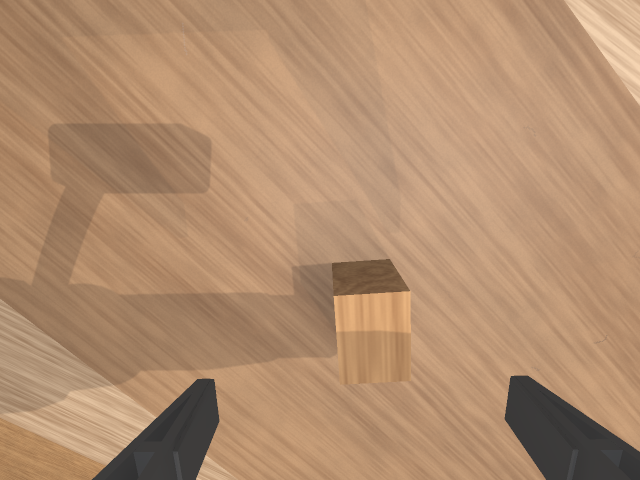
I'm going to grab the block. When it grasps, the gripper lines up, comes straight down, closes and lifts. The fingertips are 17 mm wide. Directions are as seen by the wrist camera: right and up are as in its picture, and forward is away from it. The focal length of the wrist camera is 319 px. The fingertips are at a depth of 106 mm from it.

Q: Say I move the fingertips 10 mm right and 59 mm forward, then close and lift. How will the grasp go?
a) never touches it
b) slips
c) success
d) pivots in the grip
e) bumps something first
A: c

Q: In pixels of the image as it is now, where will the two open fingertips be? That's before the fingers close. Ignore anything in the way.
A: (272, 343) and (458, 341)

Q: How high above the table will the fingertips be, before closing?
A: 9 mm

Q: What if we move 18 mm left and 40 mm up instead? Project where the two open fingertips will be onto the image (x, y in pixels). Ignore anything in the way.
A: (163, 279) and (451, 274)

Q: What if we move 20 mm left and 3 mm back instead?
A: (154, 403) and (449, 401)

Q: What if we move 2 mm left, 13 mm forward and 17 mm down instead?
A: (223, 426) and (480, 425)

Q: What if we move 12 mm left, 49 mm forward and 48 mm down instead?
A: (224, 448) and (421, 447)

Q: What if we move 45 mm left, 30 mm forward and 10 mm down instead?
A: (134, 389) and (358, 387)

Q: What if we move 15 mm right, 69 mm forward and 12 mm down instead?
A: (283, 359) and (459, 357)

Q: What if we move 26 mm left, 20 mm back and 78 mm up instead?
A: (96, 152) and (451, 142)

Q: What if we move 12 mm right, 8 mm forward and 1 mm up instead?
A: (257, 387) and (527, 384)
